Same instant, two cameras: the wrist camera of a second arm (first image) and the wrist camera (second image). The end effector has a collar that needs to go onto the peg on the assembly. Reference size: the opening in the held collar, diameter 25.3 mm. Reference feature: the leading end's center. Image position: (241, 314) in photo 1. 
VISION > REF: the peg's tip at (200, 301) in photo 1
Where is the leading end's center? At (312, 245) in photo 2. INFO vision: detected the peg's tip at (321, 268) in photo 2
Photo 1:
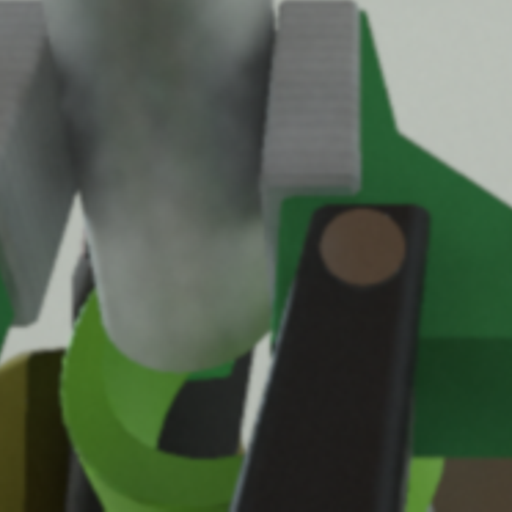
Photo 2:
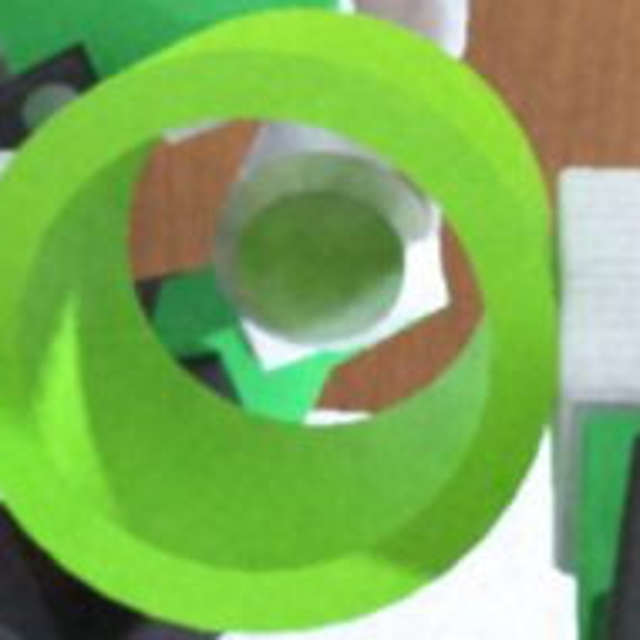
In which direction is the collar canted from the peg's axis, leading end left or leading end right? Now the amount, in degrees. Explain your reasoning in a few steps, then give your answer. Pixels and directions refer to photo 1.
Leading end at (241, 314)
10 mm back along its center line: (267, 387)
If it were straight, that would be at (248, 389)
The difference has a component of 18.5 px right
At about 10.79 px/mm, that's 18.5 / 10.79 = 1.7 mm
Its tail end leans asin(1.7 / 10) = 10° that way, so its leading end points left
Answer: left, 10°

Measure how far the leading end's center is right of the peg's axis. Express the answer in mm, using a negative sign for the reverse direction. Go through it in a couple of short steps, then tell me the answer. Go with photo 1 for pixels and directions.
Leading end at (241, 314), peg at (200, 301)
Gap along the axis ≈ 2.9 mm
Pushed straight on, it lands at (238, 291)
Its miss has a component of 39.9 px right
Scale that way ≈ 11.61 px/mm
Offset = 39.9 / 11.61 = 3.4 mm
Answer: 3.4
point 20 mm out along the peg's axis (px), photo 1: (218, 448)
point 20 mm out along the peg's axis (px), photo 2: (269, 463)
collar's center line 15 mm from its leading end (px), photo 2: (258, 341)
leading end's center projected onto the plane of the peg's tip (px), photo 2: (318, 224)
